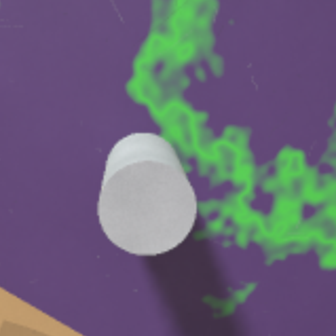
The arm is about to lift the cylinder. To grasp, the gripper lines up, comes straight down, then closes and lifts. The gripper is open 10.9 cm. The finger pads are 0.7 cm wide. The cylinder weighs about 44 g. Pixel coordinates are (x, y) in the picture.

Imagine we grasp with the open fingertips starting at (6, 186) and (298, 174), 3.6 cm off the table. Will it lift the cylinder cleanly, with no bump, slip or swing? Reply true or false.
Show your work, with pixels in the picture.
Way in: clear.
The fingers overlap it by 2.3 cm from their tips.
Width at the pads: 3.2 cm
Once gripped, the pads press on it about 5° from head-on.
Weight: about 44 g
Center of mass: (144, 187), 0.4 cm horizontally from the middle of where it's gripped
The pads can hold that.
Answer: true
